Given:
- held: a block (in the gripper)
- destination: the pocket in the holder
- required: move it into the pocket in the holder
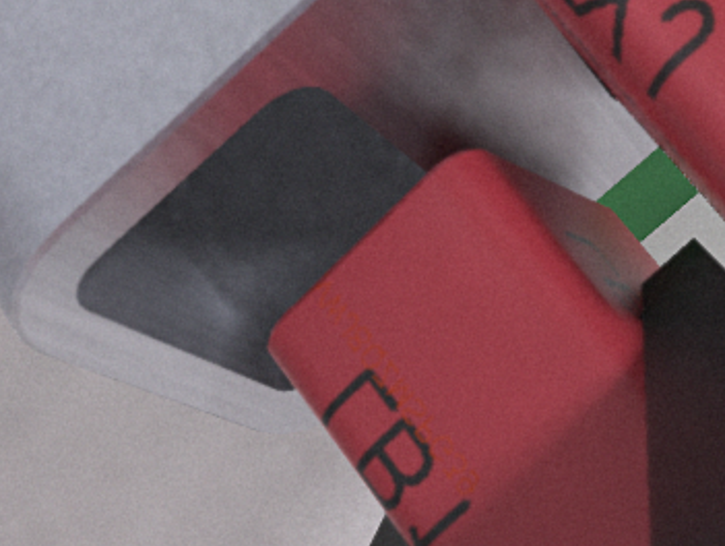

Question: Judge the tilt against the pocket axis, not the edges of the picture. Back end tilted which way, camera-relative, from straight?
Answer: Away from the camera.
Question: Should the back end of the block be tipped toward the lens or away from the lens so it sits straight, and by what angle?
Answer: Toward the lens, 5°
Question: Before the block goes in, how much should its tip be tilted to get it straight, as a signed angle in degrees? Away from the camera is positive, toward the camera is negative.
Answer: +5°
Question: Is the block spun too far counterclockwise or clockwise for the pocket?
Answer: Counterclockwise
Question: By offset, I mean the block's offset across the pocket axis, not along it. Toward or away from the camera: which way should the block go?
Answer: Toward the camera
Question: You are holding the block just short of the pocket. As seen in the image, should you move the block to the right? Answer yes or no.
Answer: No
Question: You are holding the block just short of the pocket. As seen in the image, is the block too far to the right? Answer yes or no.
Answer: Yes
